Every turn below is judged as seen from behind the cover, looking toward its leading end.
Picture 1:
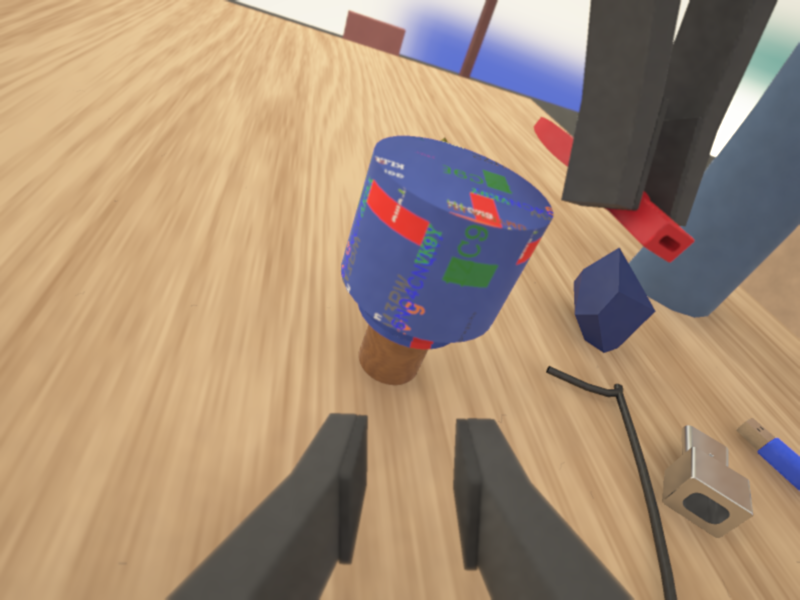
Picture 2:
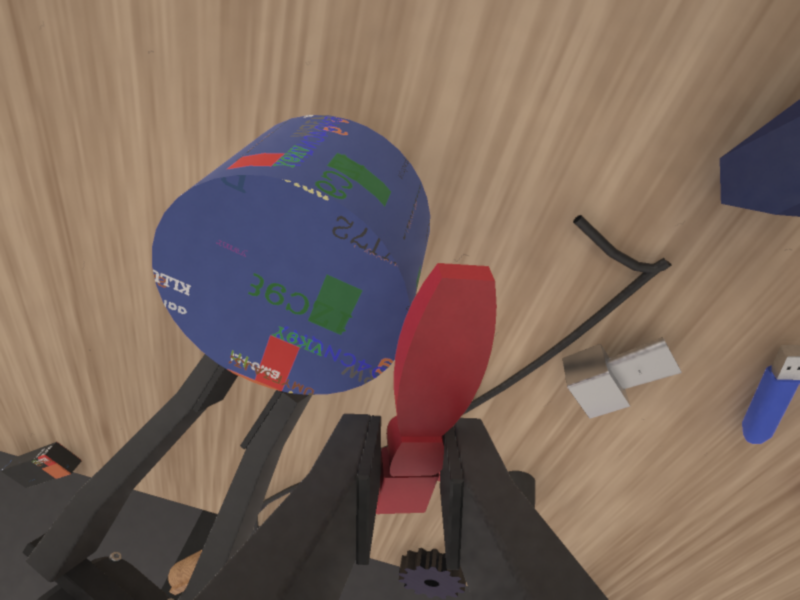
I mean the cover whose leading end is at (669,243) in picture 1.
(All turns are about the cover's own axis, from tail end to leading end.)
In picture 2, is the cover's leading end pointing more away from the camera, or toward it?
Away
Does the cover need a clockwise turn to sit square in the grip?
Yes
